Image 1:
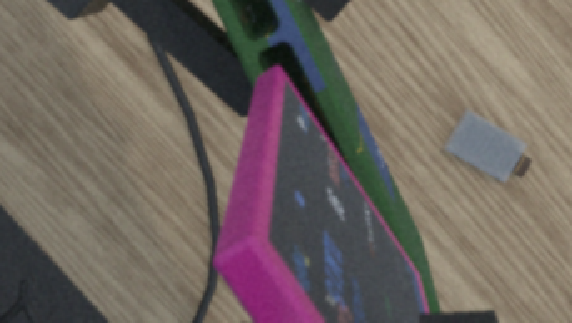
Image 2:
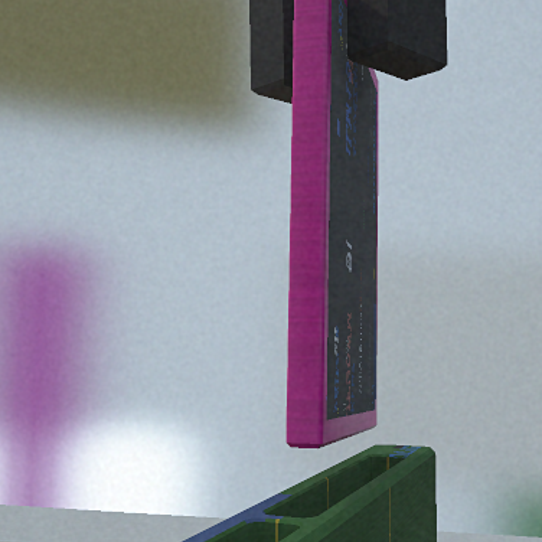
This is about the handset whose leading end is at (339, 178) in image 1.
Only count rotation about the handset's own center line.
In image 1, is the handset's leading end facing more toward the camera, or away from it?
away
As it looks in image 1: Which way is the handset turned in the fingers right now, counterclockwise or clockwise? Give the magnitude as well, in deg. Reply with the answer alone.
counterclockwise, 31°
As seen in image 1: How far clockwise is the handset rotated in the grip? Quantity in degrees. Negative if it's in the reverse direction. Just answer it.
-31
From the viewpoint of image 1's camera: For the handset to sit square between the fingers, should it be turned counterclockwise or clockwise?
clockwise
